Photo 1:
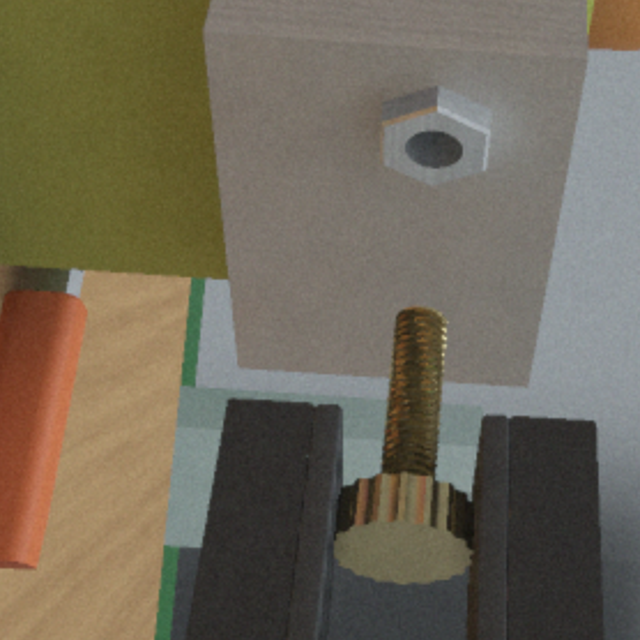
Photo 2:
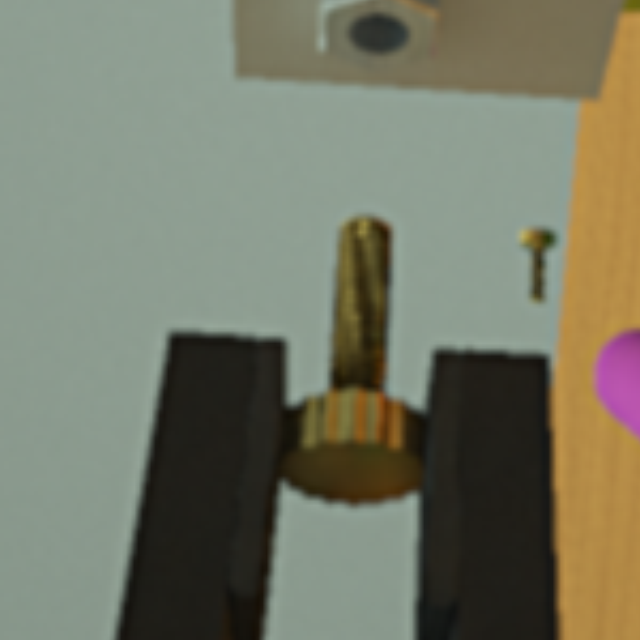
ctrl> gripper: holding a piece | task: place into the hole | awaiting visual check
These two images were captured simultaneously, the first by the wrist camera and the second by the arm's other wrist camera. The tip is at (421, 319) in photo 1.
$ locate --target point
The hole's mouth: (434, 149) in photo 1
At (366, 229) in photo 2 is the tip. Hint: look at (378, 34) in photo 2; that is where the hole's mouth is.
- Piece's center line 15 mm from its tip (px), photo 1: (408, 469)
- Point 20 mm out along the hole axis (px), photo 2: (367, 202)
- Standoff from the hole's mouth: 21.8 mm
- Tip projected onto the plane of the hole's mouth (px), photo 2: (378, 44)
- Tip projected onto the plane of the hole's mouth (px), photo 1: (434, 140)
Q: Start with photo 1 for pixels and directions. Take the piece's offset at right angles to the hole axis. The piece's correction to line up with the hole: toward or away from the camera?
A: Away
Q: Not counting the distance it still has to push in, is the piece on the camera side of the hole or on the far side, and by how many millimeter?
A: On the camera side, 1.5 mm.
